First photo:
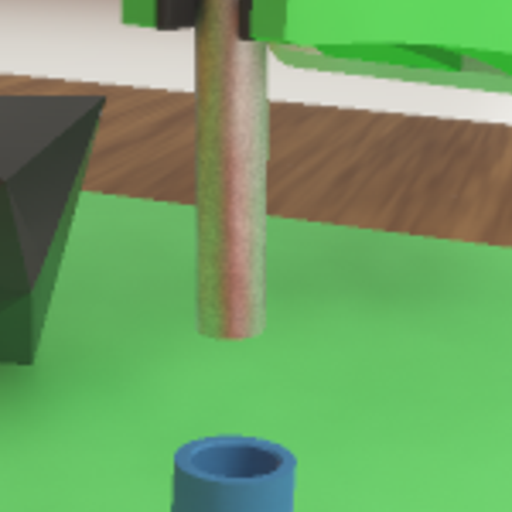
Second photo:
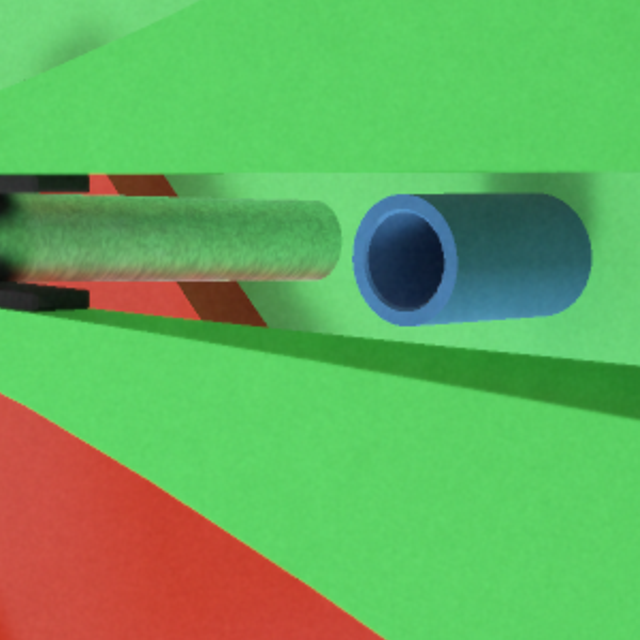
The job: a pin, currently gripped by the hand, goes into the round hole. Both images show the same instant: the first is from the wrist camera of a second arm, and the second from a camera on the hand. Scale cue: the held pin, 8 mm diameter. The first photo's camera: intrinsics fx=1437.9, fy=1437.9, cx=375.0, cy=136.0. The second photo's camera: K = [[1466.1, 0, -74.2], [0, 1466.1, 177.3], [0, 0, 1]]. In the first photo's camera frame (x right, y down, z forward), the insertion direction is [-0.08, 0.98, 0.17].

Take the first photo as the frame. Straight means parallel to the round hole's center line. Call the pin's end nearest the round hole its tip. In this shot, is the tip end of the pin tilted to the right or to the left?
It's tilted to the right.
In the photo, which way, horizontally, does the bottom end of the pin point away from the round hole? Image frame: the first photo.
Right
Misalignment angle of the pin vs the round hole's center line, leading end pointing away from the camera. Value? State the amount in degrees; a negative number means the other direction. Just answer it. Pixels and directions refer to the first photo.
4
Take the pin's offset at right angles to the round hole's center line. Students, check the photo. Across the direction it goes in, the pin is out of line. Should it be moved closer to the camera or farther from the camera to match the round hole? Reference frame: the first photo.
Closer
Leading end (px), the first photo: (231, 327)
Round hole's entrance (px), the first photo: (235, 458)
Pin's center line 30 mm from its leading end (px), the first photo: (231, 73)
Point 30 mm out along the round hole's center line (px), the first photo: (252, 206)
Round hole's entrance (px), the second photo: (402, 260)
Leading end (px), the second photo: (314, 240)
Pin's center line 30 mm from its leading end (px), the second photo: (56, 237)
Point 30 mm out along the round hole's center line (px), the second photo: (186, 269)
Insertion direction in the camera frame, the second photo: [0.86, 0.00, 0.51]
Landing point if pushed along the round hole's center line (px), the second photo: (417, 237)
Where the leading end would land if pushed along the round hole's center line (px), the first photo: (223, 448)
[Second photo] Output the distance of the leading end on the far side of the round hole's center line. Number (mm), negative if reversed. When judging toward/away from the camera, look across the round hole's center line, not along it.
-2.1
